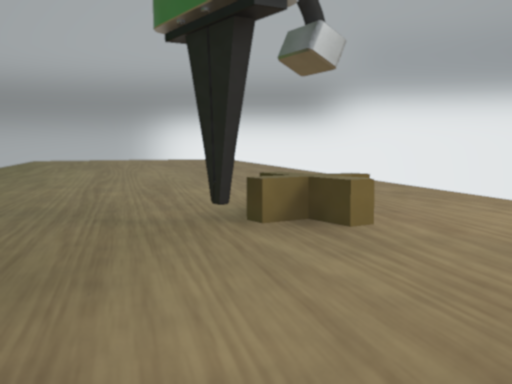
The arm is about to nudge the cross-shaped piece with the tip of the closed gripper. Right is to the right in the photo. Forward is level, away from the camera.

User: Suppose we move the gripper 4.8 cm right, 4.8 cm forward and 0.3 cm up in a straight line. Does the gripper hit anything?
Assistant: Yes
